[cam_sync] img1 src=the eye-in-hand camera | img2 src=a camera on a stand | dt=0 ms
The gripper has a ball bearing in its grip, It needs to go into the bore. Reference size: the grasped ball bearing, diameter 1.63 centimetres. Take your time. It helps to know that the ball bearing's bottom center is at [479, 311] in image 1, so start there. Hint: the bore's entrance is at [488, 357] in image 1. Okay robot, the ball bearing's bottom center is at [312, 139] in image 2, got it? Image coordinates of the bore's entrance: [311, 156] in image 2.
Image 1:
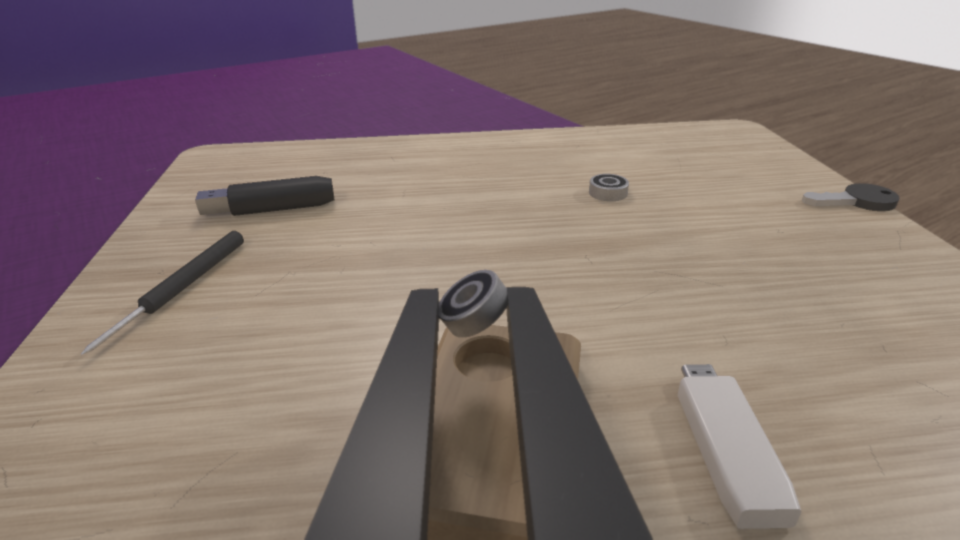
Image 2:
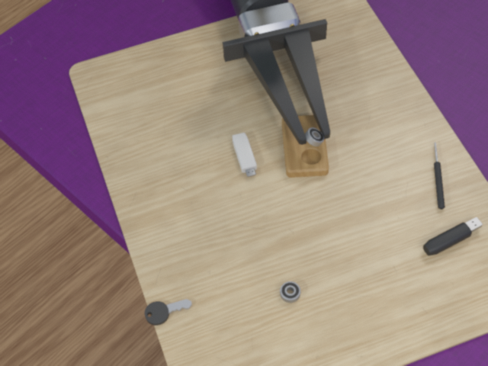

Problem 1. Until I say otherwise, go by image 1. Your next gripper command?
Swing the ball bearing's upper end 32° to the right, pivoting on its bottom. Shift the ball bearing 2.0 mm to the right and 4.8 mm further from the camera. Then slide it straight in.

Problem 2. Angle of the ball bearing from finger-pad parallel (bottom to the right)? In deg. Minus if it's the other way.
+32

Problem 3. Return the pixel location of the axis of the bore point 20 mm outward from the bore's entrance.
[488, 291]

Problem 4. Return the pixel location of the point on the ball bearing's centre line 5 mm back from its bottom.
[467, 295]

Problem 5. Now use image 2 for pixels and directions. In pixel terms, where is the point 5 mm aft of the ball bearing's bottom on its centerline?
[316, 135]

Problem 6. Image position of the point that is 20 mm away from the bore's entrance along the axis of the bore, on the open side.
[312, 142]

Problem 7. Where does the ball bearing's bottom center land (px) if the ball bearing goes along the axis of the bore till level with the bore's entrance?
[312, 151]

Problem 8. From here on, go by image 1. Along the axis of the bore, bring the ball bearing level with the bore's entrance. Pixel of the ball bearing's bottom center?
[480, 370]
